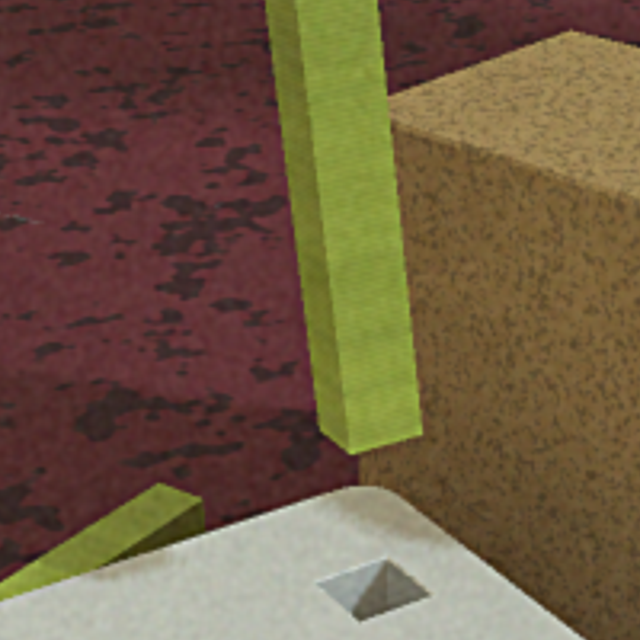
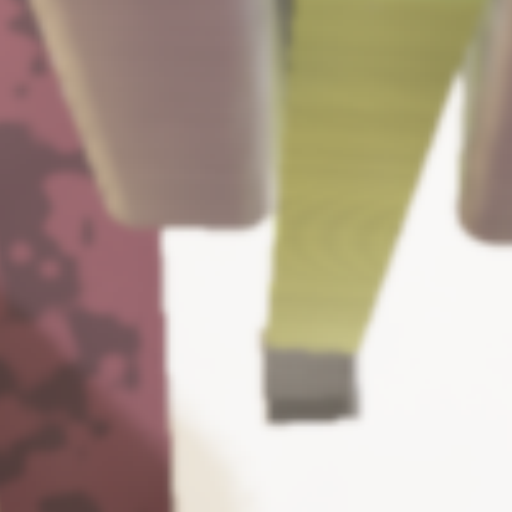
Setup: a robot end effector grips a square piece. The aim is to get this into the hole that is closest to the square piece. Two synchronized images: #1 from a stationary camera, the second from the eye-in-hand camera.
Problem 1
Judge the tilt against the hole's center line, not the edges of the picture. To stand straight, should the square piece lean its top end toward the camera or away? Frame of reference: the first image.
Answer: toward
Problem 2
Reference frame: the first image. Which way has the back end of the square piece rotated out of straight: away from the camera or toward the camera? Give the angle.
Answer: Away from the camera, 6°
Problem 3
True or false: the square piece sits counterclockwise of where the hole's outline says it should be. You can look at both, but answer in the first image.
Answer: False.
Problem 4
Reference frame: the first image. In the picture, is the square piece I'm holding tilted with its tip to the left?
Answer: No
